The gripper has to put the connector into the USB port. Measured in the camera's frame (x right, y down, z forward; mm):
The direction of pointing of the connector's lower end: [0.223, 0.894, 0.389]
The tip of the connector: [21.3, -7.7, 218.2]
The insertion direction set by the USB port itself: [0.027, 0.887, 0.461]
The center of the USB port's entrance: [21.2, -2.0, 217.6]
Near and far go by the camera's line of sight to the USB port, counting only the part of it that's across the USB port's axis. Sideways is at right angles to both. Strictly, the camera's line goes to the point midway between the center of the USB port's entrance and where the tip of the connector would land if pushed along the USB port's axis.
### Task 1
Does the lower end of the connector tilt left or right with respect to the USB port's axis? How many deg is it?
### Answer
right, 12°
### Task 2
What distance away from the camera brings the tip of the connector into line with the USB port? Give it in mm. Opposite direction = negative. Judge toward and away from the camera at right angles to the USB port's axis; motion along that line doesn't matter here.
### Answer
-3.2
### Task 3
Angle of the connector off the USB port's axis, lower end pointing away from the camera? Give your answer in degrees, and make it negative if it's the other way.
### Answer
-3
